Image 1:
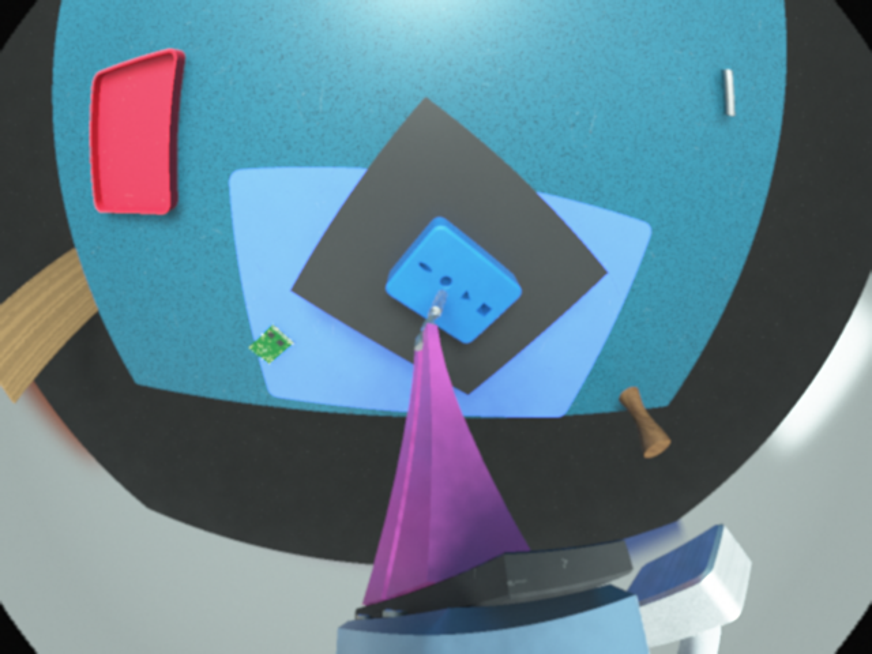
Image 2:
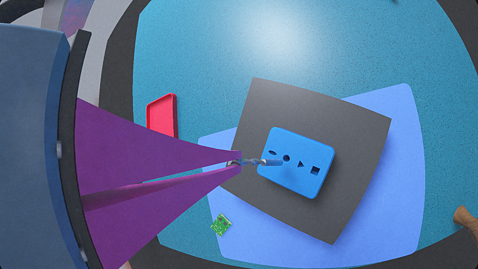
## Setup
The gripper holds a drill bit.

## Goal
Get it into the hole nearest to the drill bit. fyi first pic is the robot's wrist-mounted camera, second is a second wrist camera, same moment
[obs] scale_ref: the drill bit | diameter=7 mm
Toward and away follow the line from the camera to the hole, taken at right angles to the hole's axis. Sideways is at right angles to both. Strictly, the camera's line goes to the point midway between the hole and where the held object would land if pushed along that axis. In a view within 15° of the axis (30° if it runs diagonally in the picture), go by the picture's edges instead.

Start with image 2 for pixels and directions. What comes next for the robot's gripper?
Swing the drill bit's tail end 13° toward the bottom of the picture and 8° toward the viewer, pivoting on its leading end. Move the drill bit 1.3 mm toward the top of the picture and 3.4 mm toward the viewer. Then guide it straight in.
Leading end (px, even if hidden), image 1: (442, 294)
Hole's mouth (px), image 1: (446, 282)
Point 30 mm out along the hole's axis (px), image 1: (448, 304)
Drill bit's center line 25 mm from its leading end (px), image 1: (437, 307)
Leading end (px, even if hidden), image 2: (280, 162)
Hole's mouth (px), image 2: (286, 158)
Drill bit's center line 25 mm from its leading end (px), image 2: (268, 162)
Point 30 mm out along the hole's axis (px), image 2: (278, 162)
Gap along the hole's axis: 14.3 mm
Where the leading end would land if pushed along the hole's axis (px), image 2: (284, 160)
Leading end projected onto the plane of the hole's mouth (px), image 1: (441, 284)
